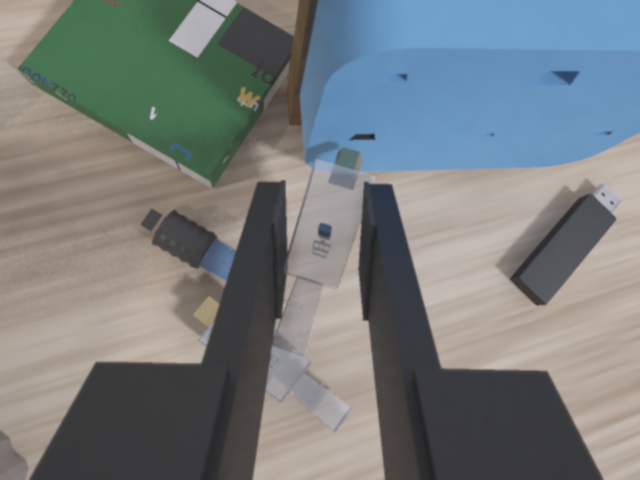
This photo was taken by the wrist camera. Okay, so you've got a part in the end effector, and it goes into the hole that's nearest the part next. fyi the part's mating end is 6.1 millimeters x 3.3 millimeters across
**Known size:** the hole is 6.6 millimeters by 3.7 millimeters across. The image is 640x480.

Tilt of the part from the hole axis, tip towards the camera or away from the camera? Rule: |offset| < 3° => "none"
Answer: Away
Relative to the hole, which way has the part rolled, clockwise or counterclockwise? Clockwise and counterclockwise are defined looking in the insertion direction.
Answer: Counterclockwise
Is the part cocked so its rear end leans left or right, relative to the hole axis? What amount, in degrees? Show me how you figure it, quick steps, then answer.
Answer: Tip at [351, 152]
30 mm back along its center line: [311, 277]
If it were straight, that would be at [362, 283]
The difference has a component of 49.8 px left
At about 4.64 px/mm, that's 49.8 / 4.64 = 10.7 mm
Its rear end leans asin(10.7 / 30) = 21° that way, so its tip points right
Answer: Left, 21°
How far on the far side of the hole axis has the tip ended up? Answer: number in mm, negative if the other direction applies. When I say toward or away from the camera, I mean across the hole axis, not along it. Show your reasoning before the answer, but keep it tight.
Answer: Tip at [351, 152], hole at [363, 137]
Gap along the axis ≈ 3.5 mm
Pushed straight in, it lands at [349, 137]
Its miss has a component of 1.0 px towards the camera
Scale that way ≈ 1.65 px/mm
Offset = 1.0 / 1.65 = 0.6 mm
Answer: -0.6
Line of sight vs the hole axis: 68°
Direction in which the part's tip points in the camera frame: [0.30, -0.93, 0.21]
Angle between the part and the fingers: 49°
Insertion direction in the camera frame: [-0.07, -0.98, 0.18]
